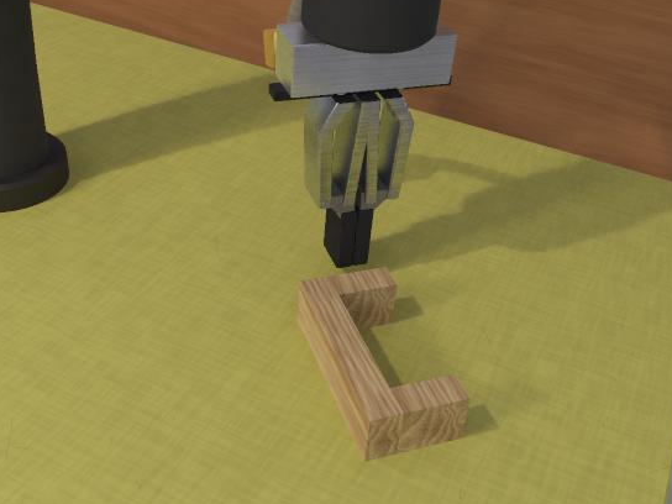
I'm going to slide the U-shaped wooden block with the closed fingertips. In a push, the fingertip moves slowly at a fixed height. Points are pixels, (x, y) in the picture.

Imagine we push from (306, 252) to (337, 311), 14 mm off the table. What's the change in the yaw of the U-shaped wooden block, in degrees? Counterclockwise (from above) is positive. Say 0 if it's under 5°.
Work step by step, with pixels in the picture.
In the picture, it goes mostly down.
The center of mass is at (363, 358).
The push's line passes through the center of mass.
Pushing down, through the center of mass, slides it with almost no turn.
Answer: 0
